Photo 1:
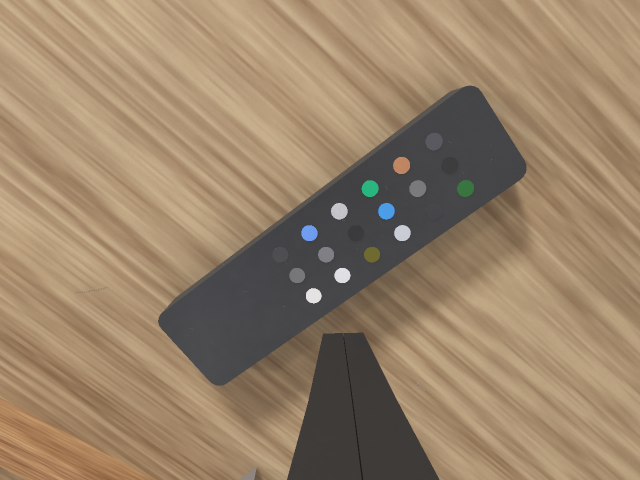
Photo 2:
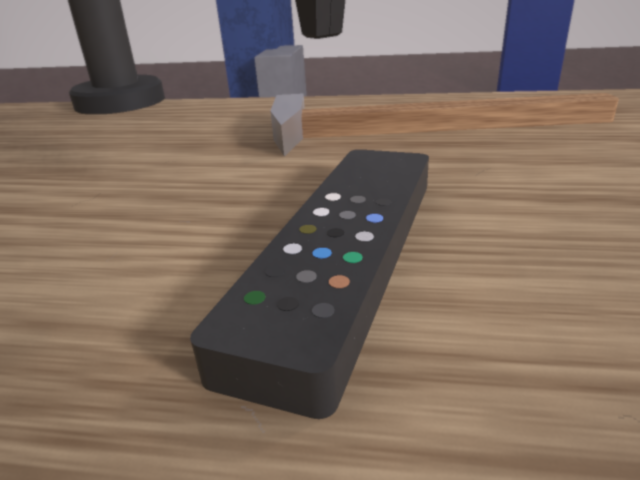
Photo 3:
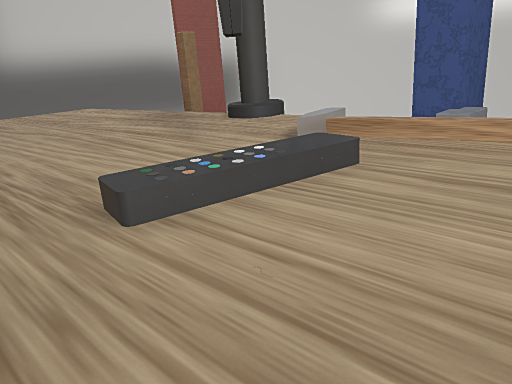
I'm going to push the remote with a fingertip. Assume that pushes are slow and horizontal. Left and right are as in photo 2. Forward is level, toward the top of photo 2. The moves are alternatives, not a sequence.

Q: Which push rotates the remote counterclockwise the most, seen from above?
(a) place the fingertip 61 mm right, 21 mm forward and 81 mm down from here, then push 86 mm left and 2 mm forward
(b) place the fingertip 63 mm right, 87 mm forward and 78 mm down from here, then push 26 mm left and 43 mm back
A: (a)
